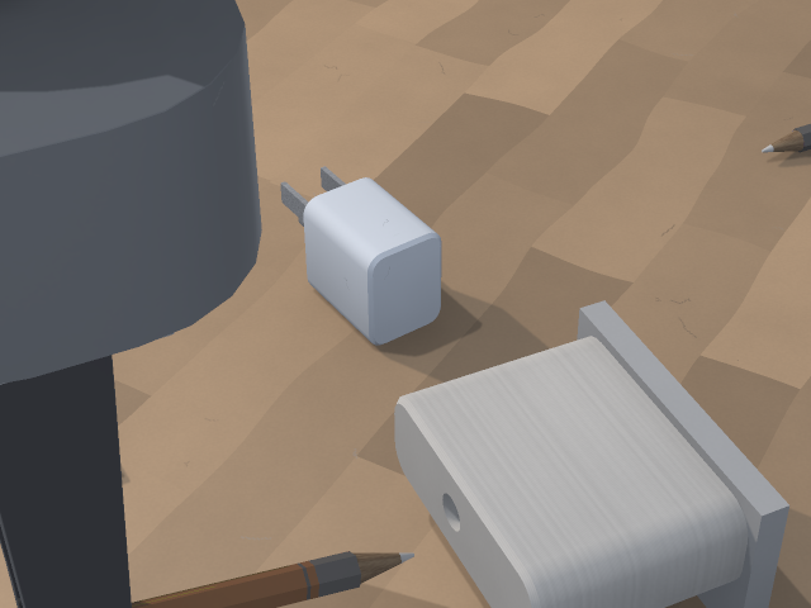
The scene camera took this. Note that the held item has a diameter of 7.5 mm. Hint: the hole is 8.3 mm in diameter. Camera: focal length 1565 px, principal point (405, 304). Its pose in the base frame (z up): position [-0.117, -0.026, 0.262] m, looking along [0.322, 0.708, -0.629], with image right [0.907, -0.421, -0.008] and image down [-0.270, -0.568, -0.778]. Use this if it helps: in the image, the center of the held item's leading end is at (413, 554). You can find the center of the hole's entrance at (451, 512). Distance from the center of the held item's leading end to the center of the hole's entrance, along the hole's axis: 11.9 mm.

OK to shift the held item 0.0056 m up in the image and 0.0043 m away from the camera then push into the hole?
Not yet. Tilt the held item's rear end 6 degrees down in the image and 3 degrees away from the camera, pivoting on its leading end. Then make that move, and slide it straight in.
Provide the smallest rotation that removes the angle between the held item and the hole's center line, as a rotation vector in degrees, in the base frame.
[0, -6, 3]
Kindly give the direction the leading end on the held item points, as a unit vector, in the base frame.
[0.99, -0.05, -0.10]
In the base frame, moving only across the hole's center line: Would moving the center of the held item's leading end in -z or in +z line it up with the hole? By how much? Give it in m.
+z, 0.0002 m
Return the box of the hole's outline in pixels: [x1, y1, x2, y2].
[442, 493, 460, 531]
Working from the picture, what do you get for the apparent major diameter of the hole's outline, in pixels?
40 px
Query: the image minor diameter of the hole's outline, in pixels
12 px
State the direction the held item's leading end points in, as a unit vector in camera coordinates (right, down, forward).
[0.92, -0.17, 0.35]
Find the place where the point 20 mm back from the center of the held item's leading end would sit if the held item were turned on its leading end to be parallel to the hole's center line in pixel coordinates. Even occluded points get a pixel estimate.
(322, 587)
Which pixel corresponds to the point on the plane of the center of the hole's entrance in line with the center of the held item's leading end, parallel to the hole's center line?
(466, 536)
